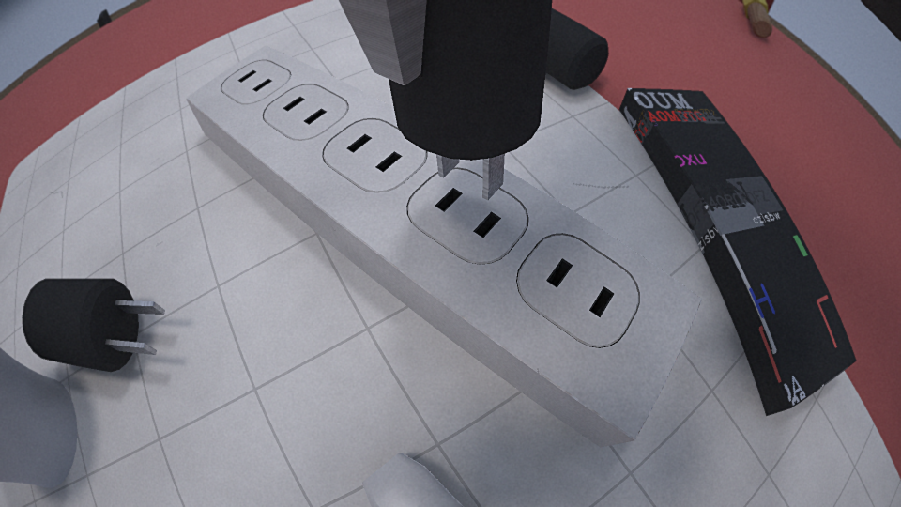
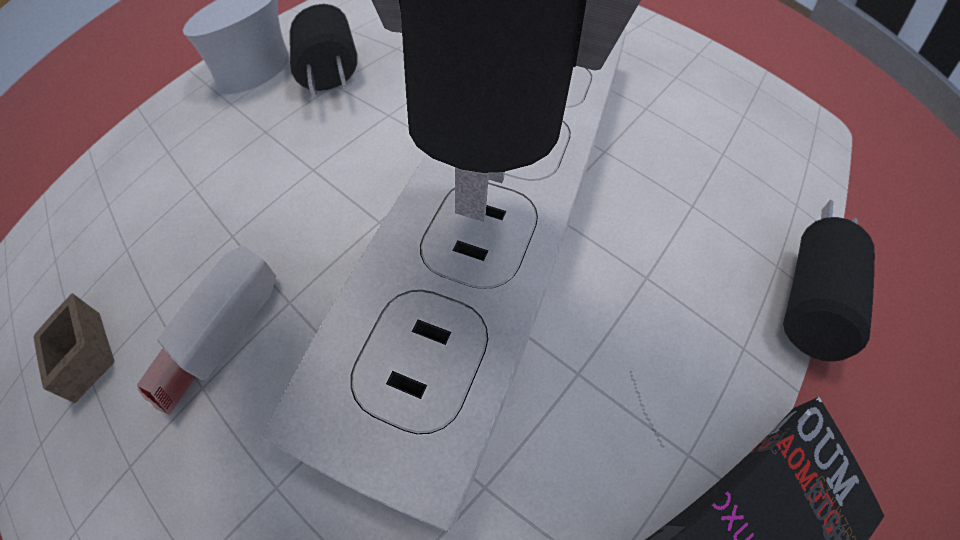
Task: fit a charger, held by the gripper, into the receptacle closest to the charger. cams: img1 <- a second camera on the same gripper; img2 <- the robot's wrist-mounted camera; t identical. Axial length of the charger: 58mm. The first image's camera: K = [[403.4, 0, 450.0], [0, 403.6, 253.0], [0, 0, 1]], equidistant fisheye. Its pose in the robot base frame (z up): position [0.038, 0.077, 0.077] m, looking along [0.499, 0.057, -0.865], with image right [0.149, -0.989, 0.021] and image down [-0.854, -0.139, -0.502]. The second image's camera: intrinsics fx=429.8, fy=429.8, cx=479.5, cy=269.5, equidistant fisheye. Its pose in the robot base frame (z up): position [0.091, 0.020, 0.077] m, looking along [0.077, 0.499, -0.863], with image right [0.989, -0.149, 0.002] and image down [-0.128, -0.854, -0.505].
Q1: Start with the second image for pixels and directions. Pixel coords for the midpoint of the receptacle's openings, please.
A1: (480, 230)
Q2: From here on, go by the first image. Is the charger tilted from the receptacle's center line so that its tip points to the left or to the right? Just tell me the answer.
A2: right
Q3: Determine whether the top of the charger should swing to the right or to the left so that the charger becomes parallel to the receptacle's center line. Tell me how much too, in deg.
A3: 5° right
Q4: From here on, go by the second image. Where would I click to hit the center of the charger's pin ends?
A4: (480, 196)
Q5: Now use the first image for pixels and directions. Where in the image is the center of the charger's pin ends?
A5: (470, 180)
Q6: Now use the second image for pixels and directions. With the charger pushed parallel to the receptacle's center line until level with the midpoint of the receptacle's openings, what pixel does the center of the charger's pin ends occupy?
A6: (480, 230)
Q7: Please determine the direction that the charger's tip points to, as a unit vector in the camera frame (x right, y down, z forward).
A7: [-0.05, 0.59, 0.81]
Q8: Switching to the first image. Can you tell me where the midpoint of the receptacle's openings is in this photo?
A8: (467, 211)
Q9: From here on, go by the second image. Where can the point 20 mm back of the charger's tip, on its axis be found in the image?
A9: (485, 121)
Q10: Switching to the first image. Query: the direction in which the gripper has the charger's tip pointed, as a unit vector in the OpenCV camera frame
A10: [0.06, 0.56, 0.83]
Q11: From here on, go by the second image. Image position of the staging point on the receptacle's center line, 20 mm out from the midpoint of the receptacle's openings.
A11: (480, 173)
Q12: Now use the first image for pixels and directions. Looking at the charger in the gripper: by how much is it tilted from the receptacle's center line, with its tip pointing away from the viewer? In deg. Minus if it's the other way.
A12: -4
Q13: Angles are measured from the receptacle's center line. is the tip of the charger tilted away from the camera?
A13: no
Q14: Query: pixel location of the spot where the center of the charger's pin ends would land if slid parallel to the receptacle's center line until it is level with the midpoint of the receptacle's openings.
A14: (467, 211)
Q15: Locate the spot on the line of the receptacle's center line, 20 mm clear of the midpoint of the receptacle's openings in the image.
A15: (472, 159)
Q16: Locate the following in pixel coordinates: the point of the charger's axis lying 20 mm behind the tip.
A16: (468, 111)
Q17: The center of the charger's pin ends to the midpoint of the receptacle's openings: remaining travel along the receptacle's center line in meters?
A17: 0.0126 m
